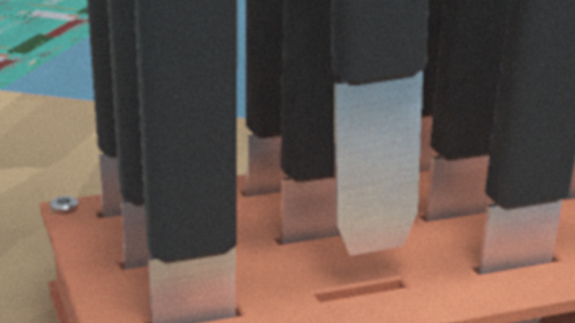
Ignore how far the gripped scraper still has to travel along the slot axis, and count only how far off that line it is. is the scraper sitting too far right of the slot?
yes
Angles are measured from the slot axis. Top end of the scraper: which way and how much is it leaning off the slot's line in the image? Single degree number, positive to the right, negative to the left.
-3°
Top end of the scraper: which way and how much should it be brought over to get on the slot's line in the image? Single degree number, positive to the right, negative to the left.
3°
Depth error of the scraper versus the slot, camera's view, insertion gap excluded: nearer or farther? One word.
farther
